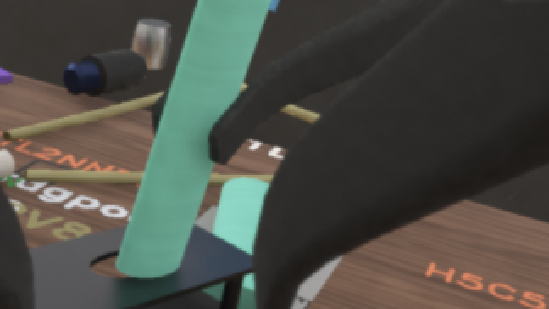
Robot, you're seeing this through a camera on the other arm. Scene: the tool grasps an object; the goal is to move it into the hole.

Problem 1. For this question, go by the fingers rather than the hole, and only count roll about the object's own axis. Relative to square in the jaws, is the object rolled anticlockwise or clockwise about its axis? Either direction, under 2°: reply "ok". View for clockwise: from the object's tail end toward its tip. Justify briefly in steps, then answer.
Across its tip, its midline runs from (133,252) to (163,275)
Square in the fingers, that would run from (130,253) to (166,274)
So it's rolled about 12° clockwise
So: clockwise
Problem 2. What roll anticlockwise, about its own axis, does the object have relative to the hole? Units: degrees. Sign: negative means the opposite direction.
2
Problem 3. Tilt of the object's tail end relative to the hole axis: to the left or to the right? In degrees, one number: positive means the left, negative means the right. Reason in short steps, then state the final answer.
Tip at (148,263)
50 mm back along its center line: (206,86)
If it were straight, that would be at (181,77)
The difference has a component of 26.5 px to the right
At about 4.2 px/mm, that's 26.5 / 4.2 = 6.3 mm
Its tail end leans asin(6.3 / 50) = 7° that way, so its tip points to the left
So: -7
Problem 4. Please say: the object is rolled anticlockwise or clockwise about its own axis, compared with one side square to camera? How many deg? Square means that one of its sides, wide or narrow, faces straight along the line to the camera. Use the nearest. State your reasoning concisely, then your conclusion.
Across its tip, its midline runs from (133,252) to (163,275)
Square to the camera, that would run from (127,256) to (169,270)
So it's rolled about 36° clockwise
So: clockwise, 36°
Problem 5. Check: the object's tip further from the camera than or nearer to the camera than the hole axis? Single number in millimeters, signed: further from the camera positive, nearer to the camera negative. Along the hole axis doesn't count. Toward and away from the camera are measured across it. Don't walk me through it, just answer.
-0.5
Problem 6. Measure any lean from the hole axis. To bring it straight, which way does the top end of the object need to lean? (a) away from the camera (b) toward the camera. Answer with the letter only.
a
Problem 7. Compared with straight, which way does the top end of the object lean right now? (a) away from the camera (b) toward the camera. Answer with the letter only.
b
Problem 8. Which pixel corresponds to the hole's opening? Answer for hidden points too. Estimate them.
(127,262)
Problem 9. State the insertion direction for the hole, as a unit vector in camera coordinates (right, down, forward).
[-0.14, 0.88, 0.45]
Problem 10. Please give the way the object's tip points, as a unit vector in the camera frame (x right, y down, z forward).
[-0.26, 0.83, 0.49]
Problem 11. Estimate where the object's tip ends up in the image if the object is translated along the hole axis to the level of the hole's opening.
(147,267)
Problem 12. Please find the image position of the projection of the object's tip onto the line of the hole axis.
(127,259)
